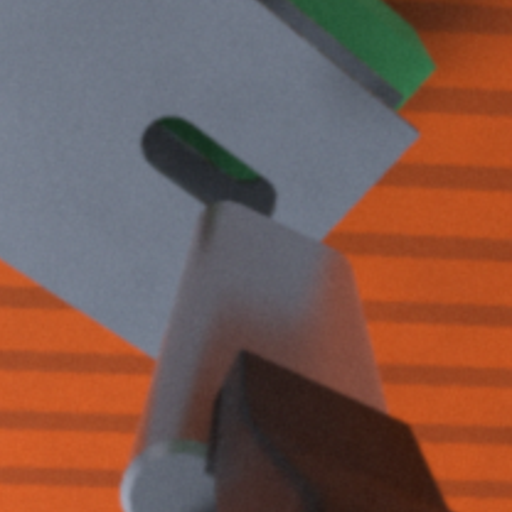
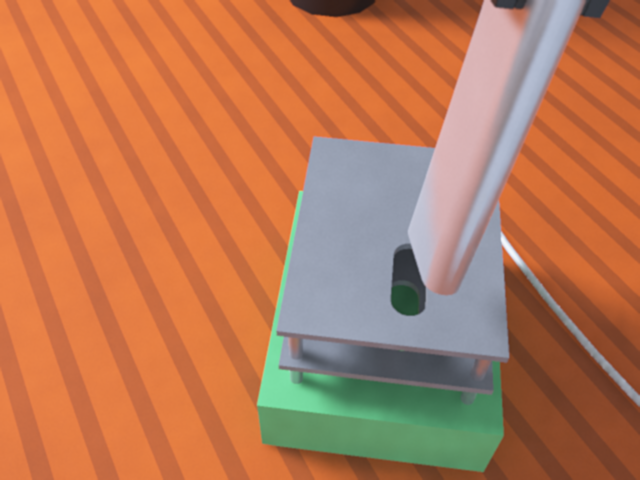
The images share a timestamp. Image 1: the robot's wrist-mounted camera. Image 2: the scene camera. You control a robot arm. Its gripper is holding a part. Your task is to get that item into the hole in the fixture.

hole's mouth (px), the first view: (210, 173)
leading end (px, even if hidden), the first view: (274, 253)
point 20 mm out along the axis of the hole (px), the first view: (207, 215)
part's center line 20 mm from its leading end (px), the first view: (274, 288)
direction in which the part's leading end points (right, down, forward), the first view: [0.00, -0.30, 0.95]
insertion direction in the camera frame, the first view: [-0.03, -0.47, 0.88]
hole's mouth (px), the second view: (409, 278)
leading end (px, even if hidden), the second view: (432, 259)
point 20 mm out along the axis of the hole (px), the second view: (417, 242)
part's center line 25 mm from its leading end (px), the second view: (456, 197)
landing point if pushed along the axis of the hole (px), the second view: (420, 308)
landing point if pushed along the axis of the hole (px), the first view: (269, 193)

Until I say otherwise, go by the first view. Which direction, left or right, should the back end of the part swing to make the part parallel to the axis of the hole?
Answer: right

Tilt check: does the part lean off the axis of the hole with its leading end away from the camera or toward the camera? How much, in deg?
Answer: 10° away

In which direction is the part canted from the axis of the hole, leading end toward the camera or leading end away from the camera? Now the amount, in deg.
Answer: 10° away

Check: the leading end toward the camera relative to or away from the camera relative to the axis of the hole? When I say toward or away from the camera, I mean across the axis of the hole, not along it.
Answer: away

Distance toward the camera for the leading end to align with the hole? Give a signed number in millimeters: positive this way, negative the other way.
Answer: +4.5

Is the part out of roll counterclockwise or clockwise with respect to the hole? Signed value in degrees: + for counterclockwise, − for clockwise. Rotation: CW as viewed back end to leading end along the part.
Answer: +13

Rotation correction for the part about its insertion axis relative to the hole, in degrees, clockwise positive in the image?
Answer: +13

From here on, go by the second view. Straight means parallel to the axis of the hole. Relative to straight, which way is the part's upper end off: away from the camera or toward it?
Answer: Its upper end is off away from the camera.

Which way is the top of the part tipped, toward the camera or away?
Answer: away
